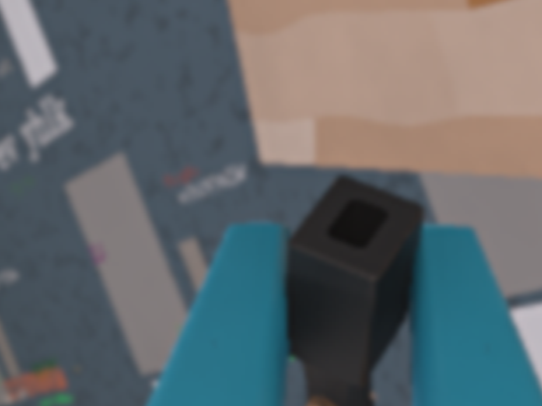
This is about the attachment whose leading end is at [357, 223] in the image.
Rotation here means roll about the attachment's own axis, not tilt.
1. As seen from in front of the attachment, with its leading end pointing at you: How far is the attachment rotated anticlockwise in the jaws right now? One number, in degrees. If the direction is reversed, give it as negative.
-26
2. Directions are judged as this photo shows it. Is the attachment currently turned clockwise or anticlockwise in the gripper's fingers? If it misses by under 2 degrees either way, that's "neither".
Clockwise
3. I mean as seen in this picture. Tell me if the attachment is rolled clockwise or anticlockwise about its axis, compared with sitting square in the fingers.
Clockwise
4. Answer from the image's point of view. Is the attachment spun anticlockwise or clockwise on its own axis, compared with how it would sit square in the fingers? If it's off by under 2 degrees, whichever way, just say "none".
Clockwise
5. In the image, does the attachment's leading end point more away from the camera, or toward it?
Toward
